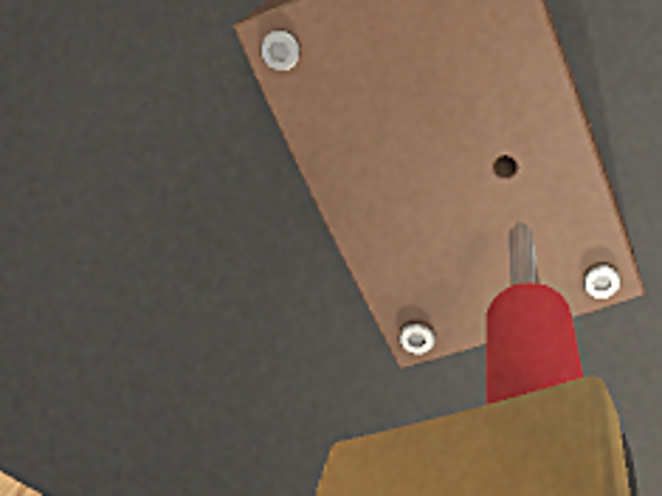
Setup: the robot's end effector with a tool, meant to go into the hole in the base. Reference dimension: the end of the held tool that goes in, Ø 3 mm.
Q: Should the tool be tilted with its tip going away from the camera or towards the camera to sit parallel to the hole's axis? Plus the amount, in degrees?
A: Towards, 4°
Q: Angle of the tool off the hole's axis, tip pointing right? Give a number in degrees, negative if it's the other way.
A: -1
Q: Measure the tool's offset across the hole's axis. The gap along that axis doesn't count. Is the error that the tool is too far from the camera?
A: Yes
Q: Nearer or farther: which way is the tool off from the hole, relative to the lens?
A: Farther
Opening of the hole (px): [505, 167]
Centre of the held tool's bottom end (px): [519, 222]
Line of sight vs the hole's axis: 23°
